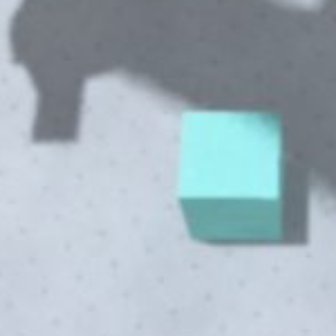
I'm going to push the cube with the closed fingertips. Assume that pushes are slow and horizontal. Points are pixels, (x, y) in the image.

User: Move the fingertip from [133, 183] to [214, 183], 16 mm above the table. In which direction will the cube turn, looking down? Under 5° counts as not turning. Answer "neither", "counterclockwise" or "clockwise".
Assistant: neither
